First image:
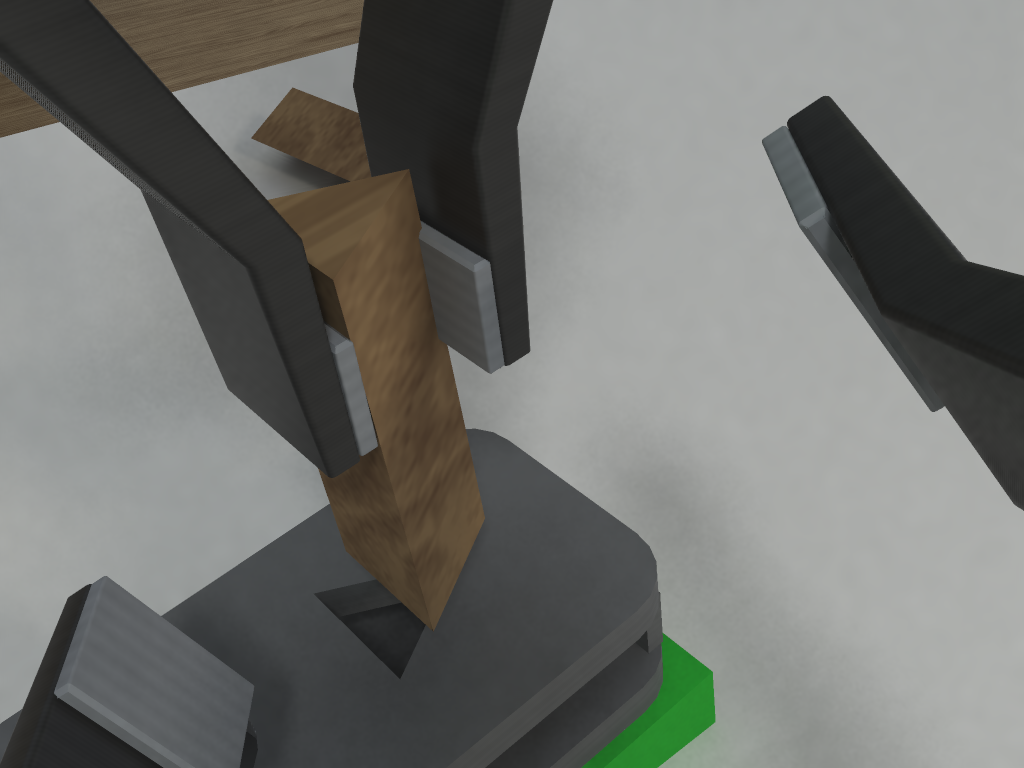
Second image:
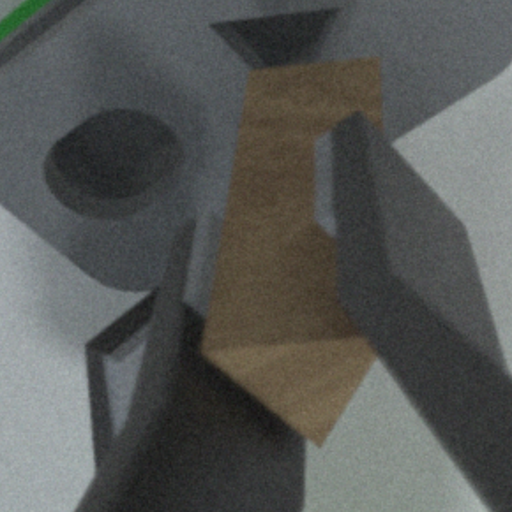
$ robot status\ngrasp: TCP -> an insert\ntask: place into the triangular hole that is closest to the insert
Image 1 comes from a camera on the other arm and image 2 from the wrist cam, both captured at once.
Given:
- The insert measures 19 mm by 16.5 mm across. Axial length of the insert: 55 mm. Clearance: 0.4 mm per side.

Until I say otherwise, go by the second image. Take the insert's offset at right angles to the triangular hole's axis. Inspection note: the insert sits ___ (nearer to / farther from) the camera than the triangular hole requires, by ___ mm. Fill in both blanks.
Farther from, 1.4 mm
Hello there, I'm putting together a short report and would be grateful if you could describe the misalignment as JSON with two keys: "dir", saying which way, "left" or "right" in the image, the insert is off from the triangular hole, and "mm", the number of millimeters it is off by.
{"dir": "right", "mm": 6.3}
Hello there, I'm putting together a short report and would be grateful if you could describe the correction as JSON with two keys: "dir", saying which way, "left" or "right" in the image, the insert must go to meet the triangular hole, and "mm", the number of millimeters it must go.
{"dir": "left", "mm": 6.3}
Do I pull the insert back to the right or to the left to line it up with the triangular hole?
left
